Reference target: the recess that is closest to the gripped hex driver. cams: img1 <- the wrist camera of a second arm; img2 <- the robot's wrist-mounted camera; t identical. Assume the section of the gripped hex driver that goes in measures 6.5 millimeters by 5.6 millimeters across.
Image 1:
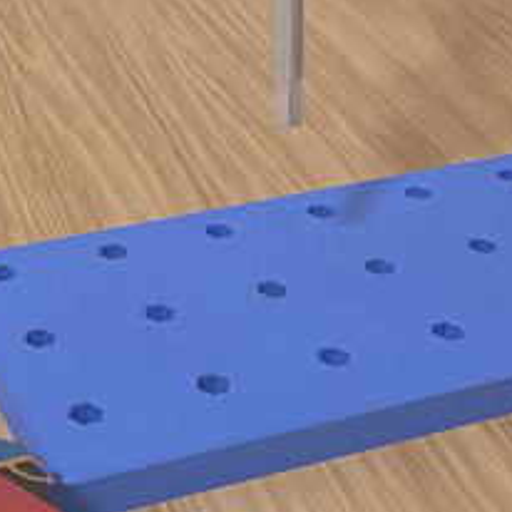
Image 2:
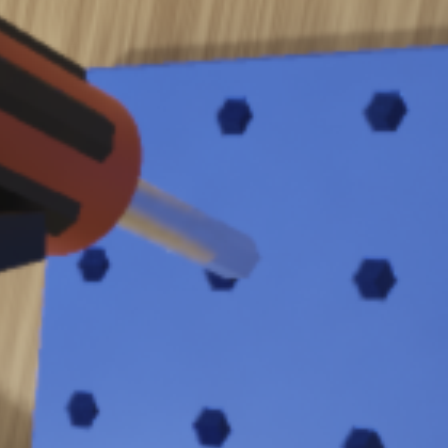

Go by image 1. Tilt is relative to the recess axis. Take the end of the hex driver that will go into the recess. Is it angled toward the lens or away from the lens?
Toward the lens

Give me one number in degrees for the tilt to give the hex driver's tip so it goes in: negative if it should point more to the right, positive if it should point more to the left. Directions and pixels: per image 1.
+5°
